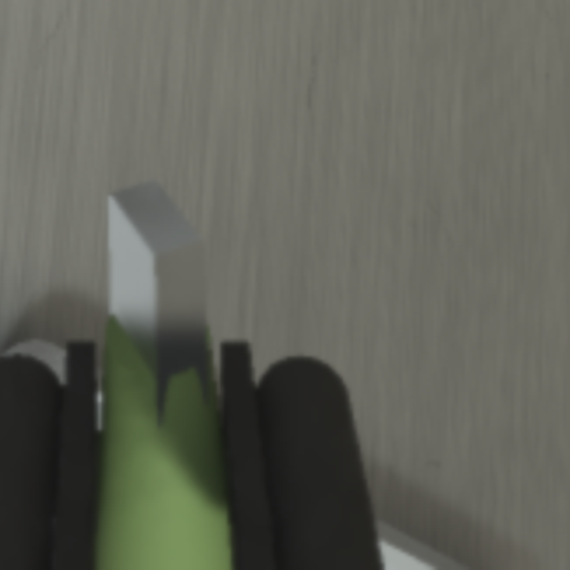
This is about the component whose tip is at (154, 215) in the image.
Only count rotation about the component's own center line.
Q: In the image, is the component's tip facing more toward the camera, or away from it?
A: Toward

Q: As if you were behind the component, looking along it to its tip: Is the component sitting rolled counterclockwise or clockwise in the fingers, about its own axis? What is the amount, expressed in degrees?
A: Clockwise, 26°
